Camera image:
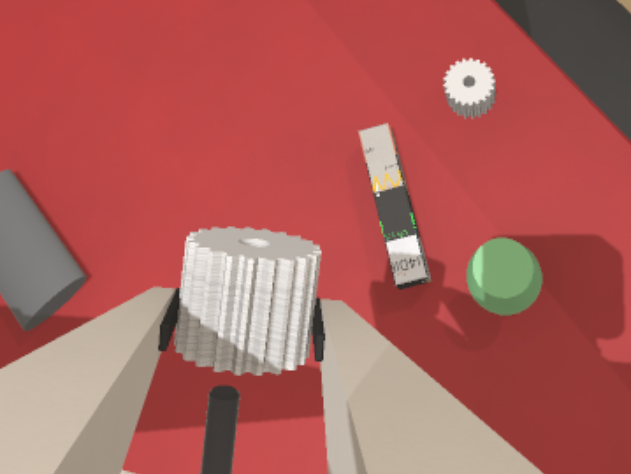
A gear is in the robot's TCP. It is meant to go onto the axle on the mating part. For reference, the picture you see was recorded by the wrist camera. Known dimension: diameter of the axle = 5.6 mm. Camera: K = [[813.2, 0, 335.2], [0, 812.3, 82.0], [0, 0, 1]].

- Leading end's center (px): (242, 349)
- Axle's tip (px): (224, 390)
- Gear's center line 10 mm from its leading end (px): (248, 293)
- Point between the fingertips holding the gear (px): (247, 303)
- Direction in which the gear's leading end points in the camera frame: [-0.12, 0.99, 0.02]
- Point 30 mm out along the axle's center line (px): (241, 225)
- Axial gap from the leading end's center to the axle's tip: 8.1 mm
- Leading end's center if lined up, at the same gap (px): (229, 345)
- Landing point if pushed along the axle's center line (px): (237, 393)
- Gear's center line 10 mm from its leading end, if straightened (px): (247, 293)

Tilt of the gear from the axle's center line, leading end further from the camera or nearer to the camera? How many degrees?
0°

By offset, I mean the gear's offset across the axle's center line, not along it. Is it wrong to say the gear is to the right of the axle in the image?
No

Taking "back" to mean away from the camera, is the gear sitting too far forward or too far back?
too far forward

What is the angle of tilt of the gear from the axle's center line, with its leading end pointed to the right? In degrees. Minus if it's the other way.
-1
